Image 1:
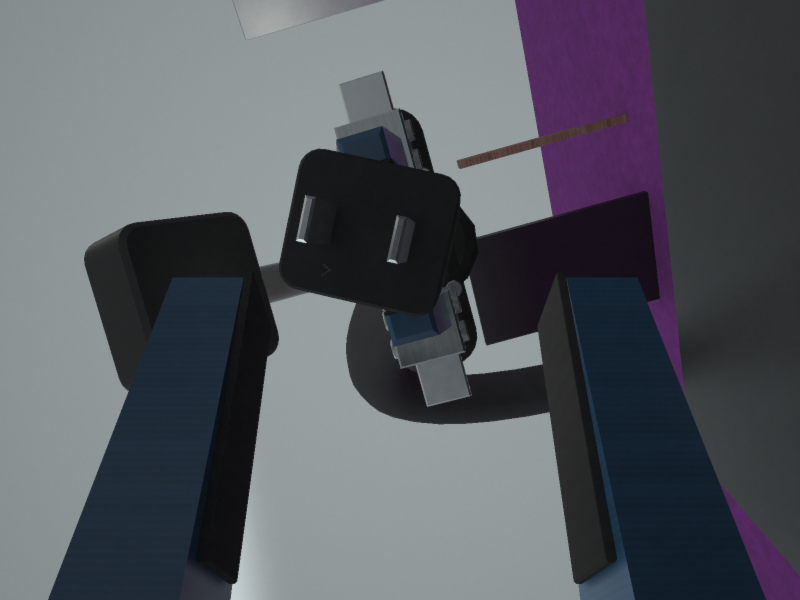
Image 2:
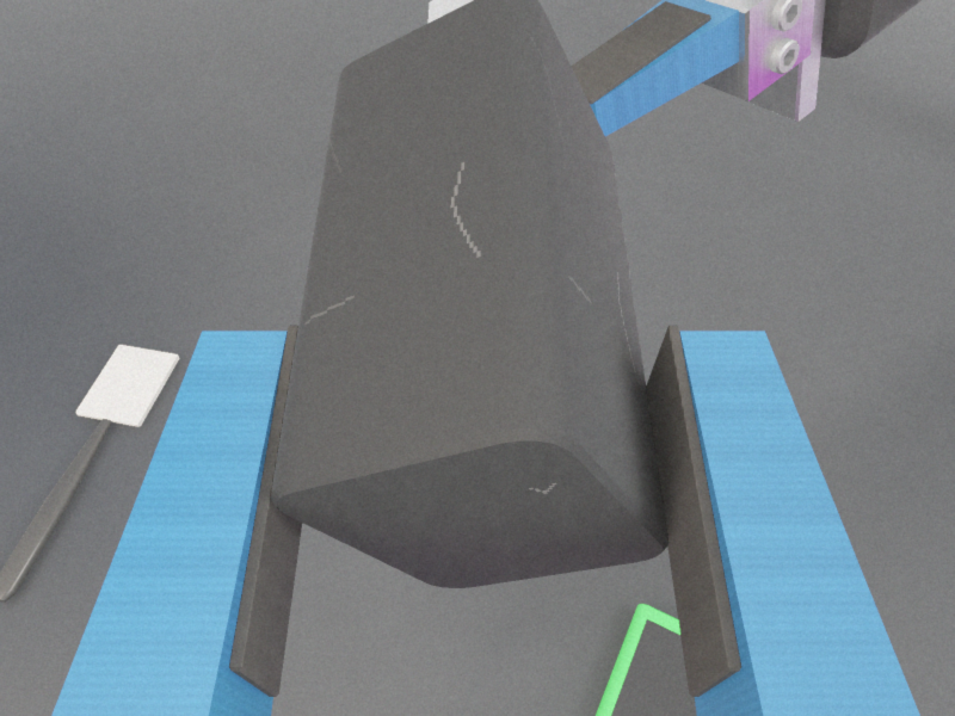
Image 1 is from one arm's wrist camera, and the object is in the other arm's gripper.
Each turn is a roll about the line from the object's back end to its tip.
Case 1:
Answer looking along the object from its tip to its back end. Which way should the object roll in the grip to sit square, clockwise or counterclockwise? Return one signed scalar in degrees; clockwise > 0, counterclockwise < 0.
-28
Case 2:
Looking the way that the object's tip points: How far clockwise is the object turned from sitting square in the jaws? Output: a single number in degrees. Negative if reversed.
-28
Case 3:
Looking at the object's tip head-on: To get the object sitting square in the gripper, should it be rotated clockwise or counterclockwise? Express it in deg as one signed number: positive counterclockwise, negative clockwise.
28
